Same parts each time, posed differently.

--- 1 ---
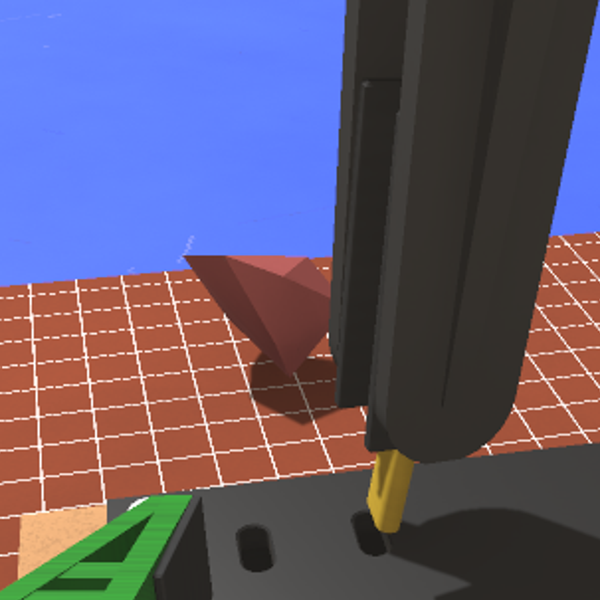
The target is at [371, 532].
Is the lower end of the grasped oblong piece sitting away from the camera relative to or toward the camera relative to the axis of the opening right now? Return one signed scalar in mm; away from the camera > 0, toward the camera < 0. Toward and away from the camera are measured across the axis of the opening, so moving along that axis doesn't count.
0.3
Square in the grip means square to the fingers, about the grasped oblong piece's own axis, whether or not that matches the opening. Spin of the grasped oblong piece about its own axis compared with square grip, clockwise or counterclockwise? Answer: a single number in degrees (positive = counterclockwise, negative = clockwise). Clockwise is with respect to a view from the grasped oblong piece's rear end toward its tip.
-9.3
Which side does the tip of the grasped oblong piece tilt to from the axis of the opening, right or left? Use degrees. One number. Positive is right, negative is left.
-10.0
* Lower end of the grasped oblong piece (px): [382, 515]
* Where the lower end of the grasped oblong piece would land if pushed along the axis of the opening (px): [382, 530]
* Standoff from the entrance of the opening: 2.6 mm

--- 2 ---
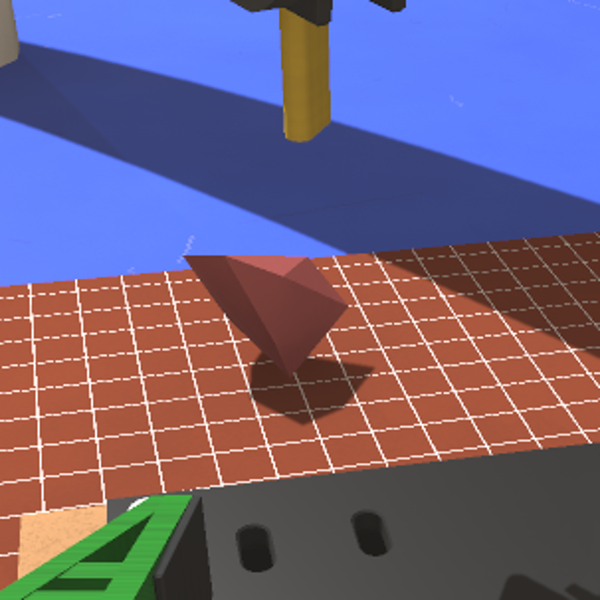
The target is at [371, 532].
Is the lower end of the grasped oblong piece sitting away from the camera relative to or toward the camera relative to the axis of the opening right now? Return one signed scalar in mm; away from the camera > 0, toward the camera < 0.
9.2
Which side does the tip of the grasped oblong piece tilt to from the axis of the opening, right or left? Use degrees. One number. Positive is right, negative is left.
0.0
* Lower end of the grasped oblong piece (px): [308, 129]
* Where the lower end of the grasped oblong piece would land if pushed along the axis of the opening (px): [320, 491]
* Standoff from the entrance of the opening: 50.4 mm

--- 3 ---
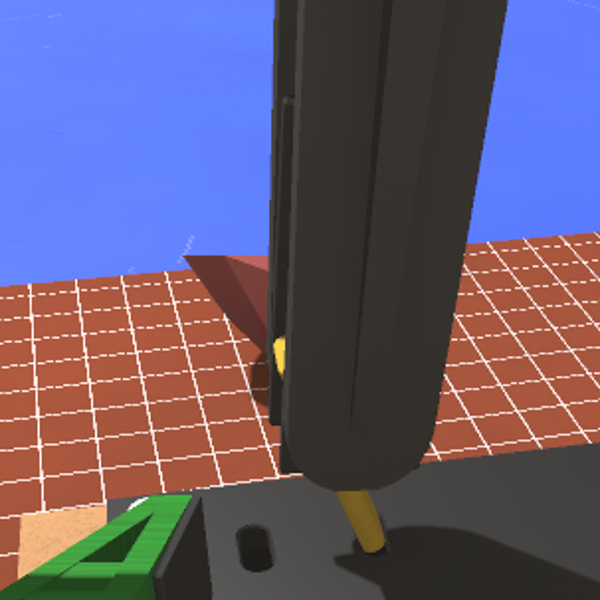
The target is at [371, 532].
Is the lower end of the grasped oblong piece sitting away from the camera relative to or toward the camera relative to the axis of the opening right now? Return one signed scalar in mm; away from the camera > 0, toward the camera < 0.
-1.6
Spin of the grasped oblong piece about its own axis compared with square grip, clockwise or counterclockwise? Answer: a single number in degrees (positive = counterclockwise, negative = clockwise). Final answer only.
-1.6
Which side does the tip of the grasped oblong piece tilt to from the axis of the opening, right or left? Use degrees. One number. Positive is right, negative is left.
18.6
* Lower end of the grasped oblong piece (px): [370, 531]
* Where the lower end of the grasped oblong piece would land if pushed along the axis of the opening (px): [370, 540]
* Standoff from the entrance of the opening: 1.4 mm

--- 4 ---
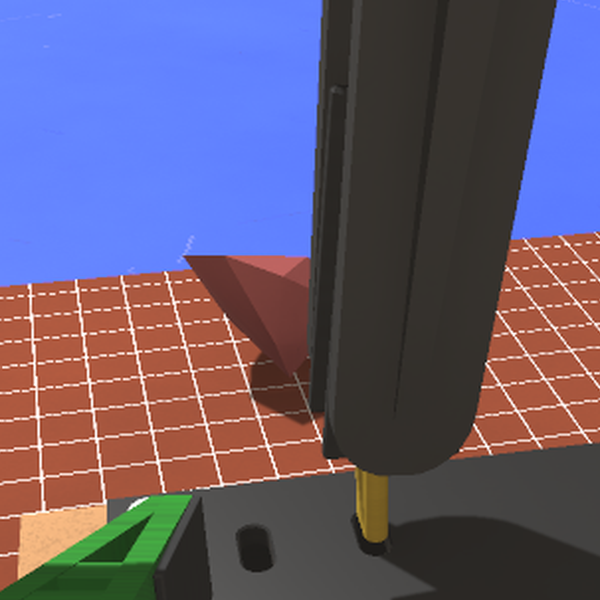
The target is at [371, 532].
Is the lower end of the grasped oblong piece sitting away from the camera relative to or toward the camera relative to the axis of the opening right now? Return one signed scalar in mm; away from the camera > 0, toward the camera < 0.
0.0
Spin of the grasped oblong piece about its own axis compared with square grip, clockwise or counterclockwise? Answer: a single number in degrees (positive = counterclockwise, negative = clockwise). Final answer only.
0.0
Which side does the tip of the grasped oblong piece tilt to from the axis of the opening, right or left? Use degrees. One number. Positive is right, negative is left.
0.0
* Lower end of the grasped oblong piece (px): [371, 523]
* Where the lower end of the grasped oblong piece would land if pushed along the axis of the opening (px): [371, 532]
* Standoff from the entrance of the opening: 1.5 mm

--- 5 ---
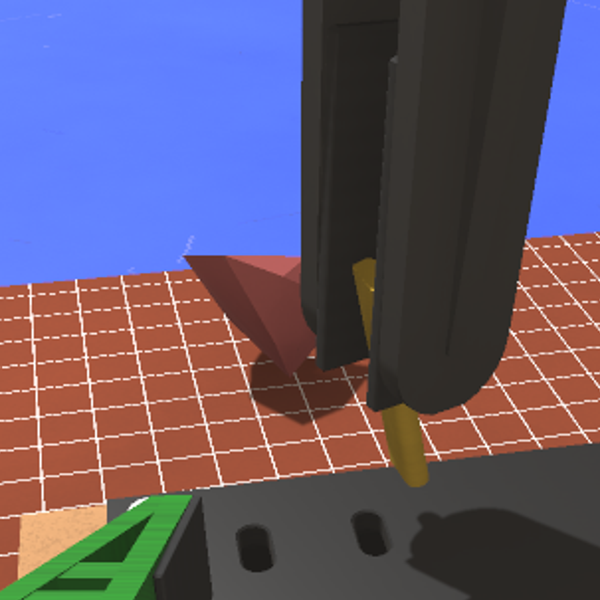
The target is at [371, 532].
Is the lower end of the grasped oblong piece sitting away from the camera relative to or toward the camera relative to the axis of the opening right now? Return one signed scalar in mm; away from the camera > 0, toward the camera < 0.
3.8
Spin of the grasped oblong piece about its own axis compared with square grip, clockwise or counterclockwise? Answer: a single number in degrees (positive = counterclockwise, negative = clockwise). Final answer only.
-14.3
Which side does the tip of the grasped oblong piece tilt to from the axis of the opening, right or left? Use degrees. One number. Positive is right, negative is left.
9.2
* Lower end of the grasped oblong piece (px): [409, 469]
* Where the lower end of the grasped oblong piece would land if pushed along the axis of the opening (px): [408, 515]
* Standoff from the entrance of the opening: 7.7 mm

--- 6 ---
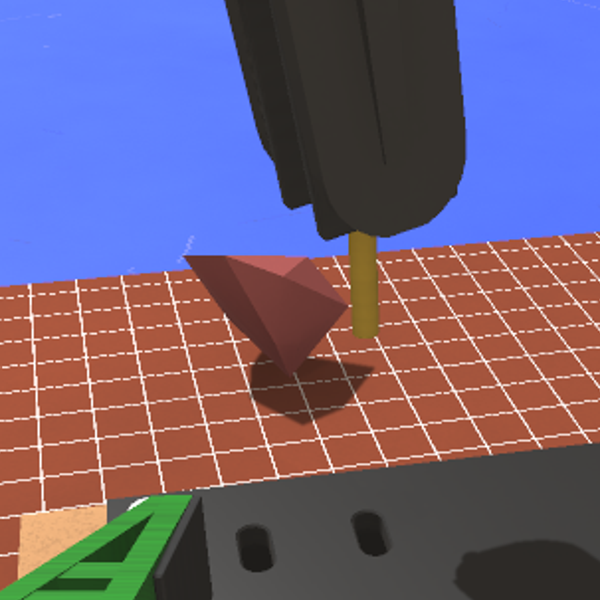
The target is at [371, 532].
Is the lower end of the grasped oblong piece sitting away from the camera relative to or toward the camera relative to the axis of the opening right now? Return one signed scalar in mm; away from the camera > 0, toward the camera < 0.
3.9
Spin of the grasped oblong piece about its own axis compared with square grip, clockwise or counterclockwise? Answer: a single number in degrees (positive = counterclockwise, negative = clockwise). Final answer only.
-26.3
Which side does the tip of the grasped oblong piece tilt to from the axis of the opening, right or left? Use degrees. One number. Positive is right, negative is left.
1.7
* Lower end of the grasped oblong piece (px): [365, 325]
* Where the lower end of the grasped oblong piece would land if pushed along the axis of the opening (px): [366, 513]
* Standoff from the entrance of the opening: 28.8 mm

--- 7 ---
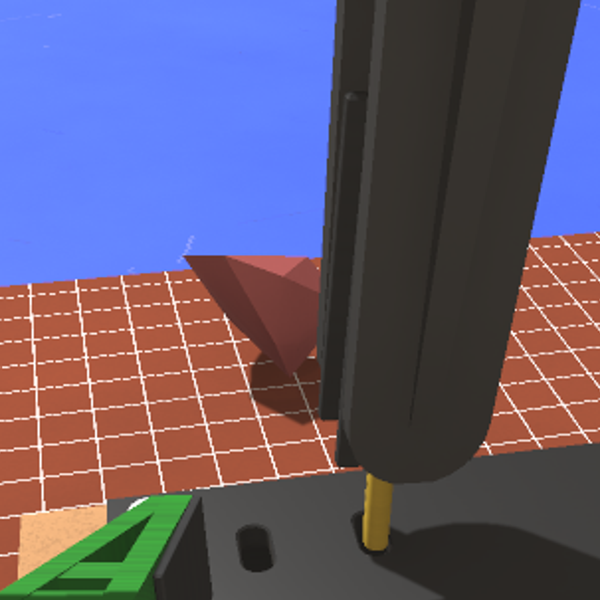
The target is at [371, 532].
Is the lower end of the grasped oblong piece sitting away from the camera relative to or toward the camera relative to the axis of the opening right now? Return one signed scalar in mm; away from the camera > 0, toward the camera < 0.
-1.7
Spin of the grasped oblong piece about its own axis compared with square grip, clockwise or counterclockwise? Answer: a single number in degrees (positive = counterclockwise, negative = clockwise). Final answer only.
-12.9
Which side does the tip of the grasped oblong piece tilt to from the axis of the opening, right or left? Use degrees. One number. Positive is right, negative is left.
-3.6
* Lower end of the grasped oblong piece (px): [375, 531]
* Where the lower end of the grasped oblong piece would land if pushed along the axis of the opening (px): [375, 540]
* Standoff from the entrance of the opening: 1.6 mm
